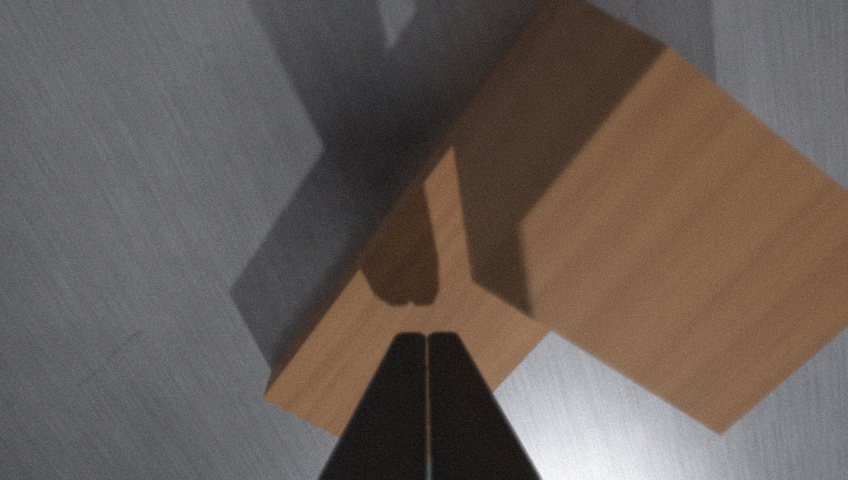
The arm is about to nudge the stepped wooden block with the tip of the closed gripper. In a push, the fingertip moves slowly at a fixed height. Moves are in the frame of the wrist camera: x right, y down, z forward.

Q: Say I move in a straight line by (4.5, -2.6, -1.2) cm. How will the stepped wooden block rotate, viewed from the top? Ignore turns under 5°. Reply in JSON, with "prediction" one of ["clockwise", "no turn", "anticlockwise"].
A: {"prediction": "anticlockwise"}
